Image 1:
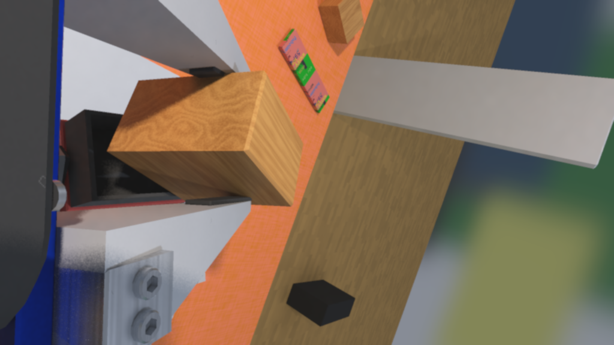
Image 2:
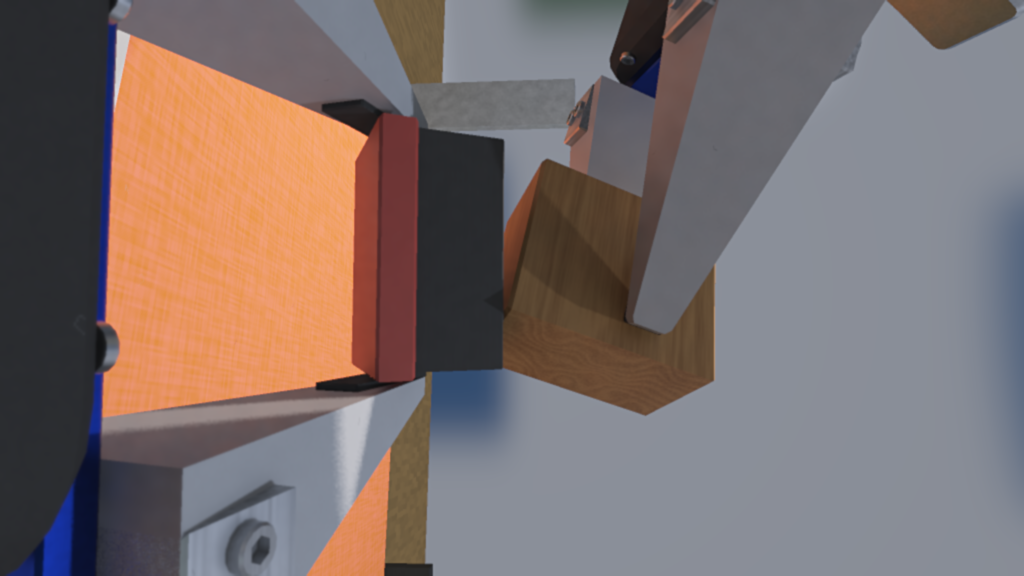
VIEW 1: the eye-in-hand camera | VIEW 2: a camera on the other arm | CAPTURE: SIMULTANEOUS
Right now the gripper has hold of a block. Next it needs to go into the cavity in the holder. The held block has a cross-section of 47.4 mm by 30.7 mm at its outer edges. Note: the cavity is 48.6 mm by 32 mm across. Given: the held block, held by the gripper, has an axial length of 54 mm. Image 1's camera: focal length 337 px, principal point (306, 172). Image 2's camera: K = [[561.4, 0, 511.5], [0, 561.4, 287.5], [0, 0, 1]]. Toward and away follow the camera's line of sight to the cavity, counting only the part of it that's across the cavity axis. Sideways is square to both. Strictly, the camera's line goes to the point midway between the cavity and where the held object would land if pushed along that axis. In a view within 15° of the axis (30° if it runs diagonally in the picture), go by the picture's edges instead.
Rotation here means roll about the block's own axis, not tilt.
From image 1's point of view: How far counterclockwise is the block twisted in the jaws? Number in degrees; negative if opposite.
-24
